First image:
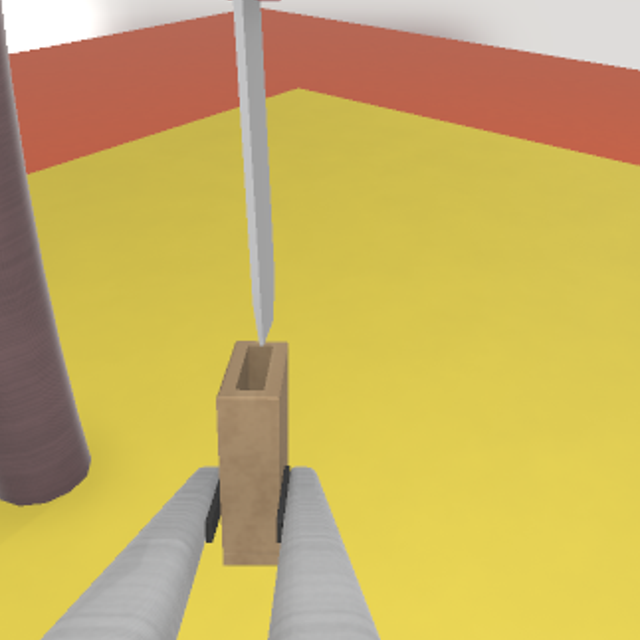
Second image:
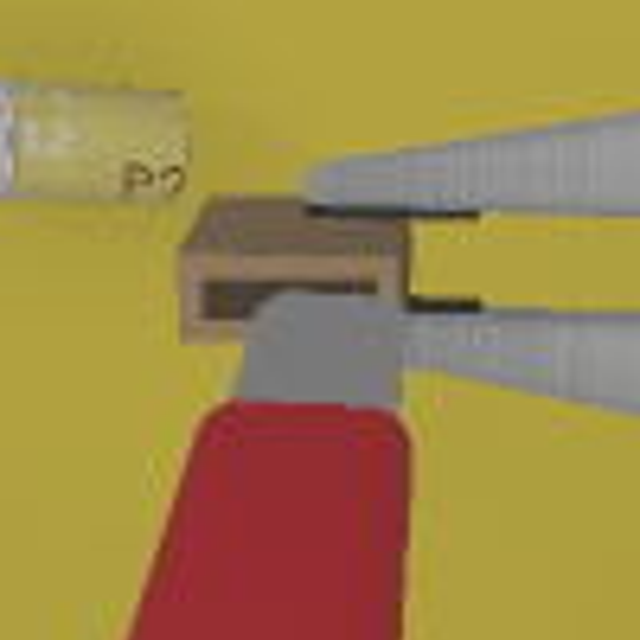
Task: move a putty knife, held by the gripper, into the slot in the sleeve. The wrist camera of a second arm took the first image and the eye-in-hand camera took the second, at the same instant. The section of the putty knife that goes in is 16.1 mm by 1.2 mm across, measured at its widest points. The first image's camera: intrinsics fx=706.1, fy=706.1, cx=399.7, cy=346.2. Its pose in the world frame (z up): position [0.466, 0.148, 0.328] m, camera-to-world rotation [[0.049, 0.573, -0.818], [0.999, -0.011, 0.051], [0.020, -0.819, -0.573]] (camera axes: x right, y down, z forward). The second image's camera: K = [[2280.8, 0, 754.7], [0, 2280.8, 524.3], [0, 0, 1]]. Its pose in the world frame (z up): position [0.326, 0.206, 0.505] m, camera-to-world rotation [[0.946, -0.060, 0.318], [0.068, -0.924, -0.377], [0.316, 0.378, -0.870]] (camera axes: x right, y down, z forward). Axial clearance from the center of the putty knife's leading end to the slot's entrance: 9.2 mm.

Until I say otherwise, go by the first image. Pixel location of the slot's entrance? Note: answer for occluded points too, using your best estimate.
(255, 366)
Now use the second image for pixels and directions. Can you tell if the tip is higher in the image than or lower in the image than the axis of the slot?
Higher
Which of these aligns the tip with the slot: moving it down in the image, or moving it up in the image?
Down
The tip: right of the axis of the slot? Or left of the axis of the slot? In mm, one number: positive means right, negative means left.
6.1
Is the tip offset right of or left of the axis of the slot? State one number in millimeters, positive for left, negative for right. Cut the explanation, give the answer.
-6.1
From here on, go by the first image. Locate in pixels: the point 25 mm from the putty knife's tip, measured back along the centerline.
(258, 185)
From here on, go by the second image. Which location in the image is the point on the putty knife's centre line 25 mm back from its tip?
(323, 366)
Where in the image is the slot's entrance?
(289, 300)
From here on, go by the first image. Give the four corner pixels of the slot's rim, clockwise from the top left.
(248, 345), (273, 346), (264, 390), (235, 389)
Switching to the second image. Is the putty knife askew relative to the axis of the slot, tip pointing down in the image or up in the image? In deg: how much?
2° up
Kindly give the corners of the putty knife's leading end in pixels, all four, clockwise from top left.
(282, 291), (391, 297), (391, 302), (282, 296)
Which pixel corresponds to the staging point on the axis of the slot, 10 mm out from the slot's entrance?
(282, 322)
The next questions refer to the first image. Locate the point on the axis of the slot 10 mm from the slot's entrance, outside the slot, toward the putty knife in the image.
(254, 315)
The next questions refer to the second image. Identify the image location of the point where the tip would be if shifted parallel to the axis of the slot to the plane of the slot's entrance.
(342, 277)
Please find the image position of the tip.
(337, 296)
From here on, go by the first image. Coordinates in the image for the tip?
(266, 332)
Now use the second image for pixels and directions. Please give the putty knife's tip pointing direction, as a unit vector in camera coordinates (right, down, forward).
[-0.11, -0.37, 0.92]
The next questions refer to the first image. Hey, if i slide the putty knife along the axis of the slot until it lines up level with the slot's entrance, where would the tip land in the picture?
(267, 380)
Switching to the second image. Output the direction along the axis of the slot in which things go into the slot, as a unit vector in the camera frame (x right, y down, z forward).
[-0.11, -0.33, 0.94]
